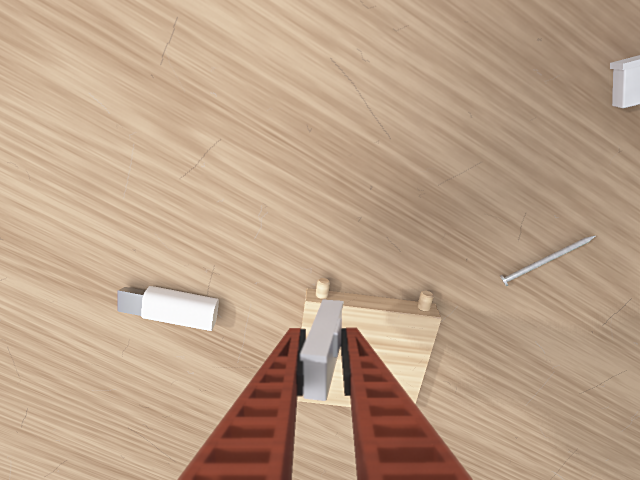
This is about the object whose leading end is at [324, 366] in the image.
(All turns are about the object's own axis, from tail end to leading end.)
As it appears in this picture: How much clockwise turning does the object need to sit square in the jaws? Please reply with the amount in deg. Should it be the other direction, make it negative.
-10
